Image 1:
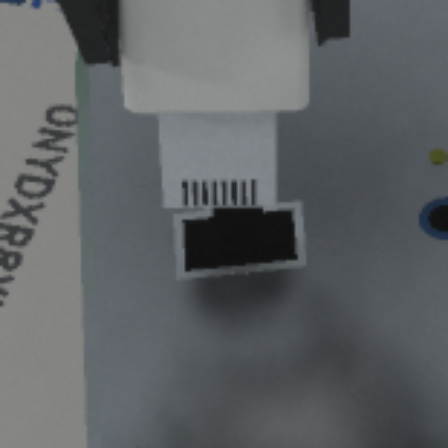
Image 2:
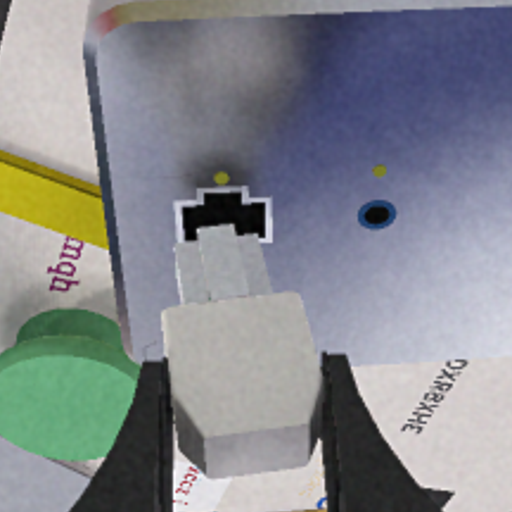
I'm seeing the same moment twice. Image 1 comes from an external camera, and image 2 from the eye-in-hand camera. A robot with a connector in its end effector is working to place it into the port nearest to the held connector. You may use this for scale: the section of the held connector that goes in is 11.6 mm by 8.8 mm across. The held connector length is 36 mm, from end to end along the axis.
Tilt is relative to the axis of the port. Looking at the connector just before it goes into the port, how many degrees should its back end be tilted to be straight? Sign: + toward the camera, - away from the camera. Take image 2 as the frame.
-4°
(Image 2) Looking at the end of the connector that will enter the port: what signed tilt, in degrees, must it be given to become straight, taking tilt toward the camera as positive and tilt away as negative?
4°
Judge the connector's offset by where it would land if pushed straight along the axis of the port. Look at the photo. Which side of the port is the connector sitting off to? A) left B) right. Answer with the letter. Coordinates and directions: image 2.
A
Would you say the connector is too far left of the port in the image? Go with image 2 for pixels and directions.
Yes
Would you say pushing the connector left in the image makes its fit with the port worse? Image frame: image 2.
Yes
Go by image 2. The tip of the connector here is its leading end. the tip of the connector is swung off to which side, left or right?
left
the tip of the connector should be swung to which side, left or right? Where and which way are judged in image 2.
right
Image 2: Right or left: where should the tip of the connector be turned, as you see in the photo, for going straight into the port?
right
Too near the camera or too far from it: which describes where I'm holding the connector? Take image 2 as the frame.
Too near the camera.
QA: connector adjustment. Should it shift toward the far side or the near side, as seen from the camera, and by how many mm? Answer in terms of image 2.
Far side, 0.9 mm
